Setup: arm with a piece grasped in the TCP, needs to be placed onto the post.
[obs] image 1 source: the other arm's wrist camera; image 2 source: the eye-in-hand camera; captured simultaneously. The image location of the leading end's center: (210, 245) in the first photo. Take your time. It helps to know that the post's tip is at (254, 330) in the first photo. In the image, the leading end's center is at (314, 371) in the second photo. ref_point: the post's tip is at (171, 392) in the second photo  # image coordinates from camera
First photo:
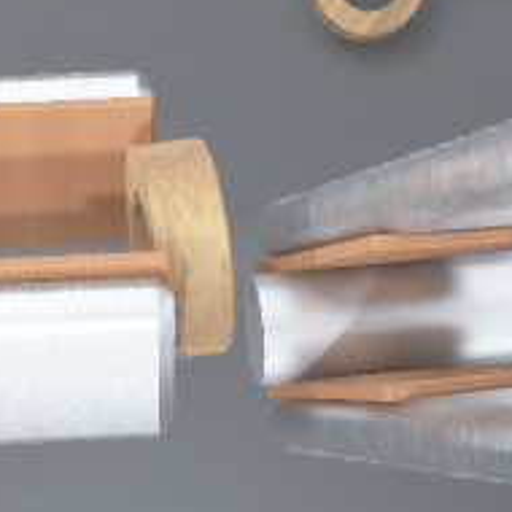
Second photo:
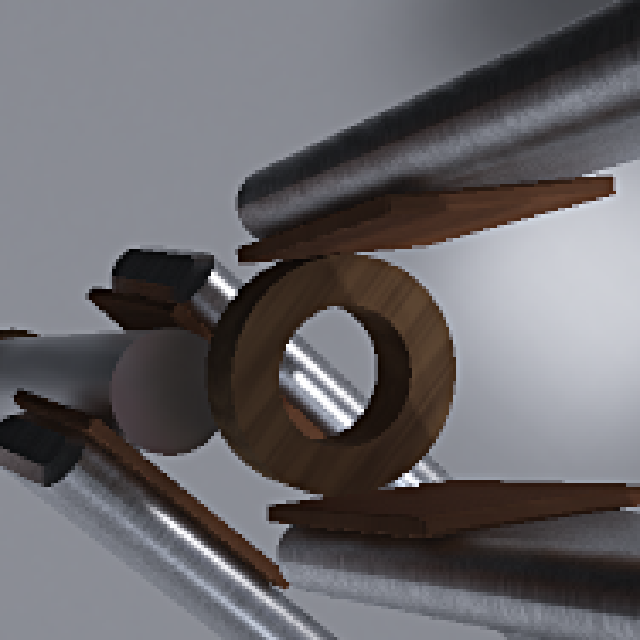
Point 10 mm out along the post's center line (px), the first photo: (160, 338)
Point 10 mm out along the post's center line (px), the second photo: (208, 394)
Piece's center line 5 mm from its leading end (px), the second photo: (337, 375)
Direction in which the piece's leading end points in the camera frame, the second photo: [-0.26, -0.13, 0.96]
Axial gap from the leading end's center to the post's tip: 4.9 mm
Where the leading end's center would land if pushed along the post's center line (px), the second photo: (292, 371)
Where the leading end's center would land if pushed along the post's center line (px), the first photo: (260, 241)

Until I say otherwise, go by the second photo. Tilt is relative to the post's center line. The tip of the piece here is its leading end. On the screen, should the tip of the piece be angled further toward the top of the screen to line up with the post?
No

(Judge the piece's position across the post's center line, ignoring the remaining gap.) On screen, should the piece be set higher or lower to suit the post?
lower

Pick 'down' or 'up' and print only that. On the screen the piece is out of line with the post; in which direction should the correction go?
down

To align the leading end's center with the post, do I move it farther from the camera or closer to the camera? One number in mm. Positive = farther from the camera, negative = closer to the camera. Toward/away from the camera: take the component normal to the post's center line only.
-11.9

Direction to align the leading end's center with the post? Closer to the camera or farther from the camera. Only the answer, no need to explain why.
Closer

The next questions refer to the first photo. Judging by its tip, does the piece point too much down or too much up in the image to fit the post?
up

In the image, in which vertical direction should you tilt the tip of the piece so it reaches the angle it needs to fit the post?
Down
